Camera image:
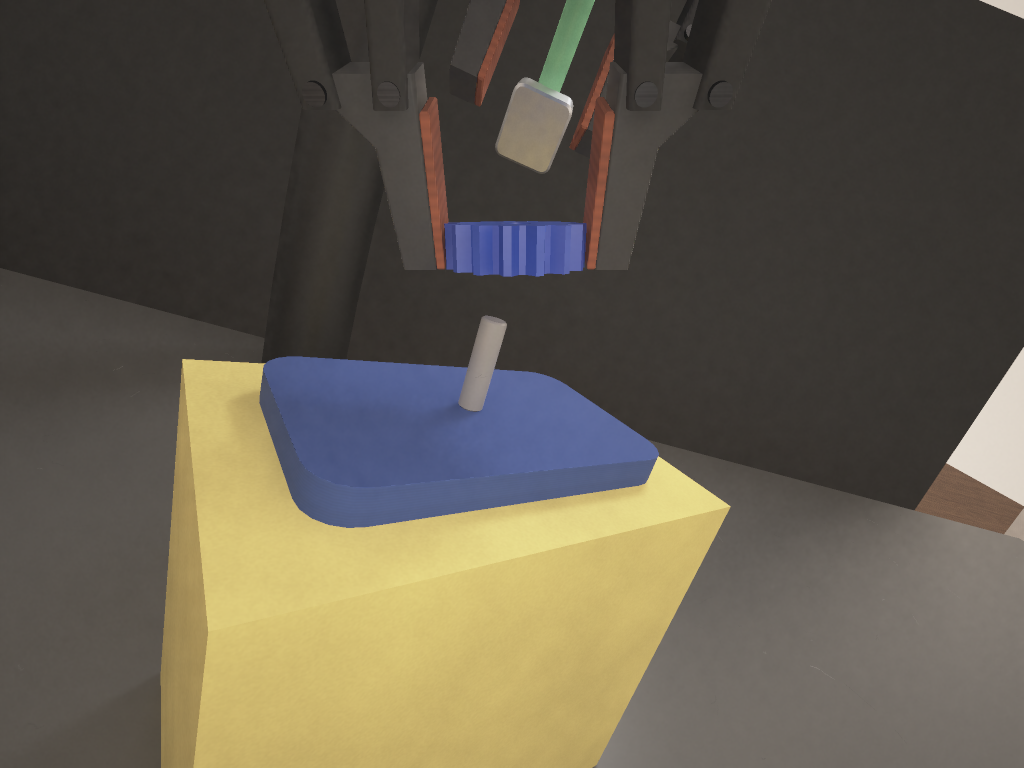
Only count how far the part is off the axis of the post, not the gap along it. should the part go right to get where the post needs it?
no

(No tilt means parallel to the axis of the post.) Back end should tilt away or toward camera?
away

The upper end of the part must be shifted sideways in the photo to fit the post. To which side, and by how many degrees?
Right, 16°

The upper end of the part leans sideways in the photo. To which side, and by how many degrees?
Left, 16°

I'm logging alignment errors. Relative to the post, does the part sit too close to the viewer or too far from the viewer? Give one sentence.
It sits too far from the viewer.

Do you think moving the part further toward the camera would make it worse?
No

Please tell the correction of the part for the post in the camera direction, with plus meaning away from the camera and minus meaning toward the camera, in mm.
-2.8 mm
